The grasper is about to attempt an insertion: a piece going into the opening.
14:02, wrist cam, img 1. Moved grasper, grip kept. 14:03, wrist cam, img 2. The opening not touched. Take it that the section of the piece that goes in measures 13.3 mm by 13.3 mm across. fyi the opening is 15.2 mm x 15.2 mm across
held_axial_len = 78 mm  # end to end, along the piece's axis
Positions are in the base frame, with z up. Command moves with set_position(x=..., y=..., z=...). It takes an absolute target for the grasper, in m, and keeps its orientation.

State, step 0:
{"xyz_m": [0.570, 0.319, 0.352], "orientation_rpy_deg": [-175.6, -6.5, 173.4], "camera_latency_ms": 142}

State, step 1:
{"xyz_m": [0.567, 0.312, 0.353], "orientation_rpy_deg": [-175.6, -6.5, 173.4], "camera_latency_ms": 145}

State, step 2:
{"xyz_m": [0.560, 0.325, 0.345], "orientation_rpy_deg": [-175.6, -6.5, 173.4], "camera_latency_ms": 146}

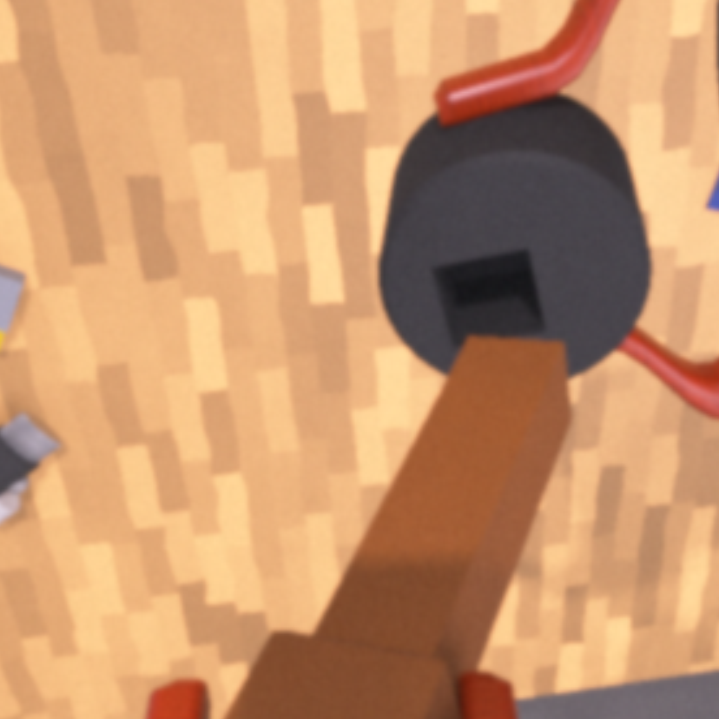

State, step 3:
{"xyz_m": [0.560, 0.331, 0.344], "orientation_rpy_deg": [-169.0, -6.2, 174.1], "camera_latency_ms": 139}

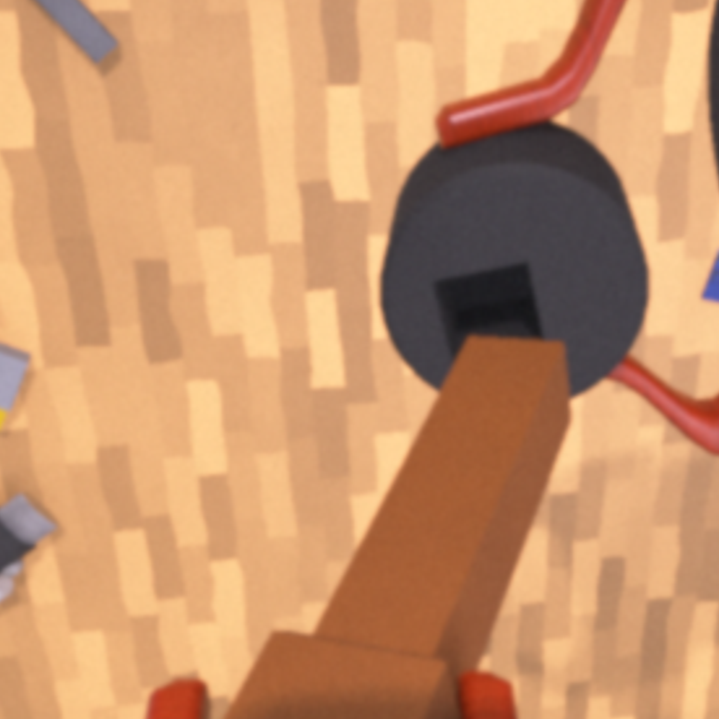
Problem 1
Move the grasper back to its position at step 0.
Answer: set_position(x=0.570, y=0.319, z=0.352)
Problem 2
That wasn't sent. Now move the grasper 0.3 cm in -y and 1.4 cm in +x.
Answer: set_position(x=0.574, y=0.328, z=0.344)
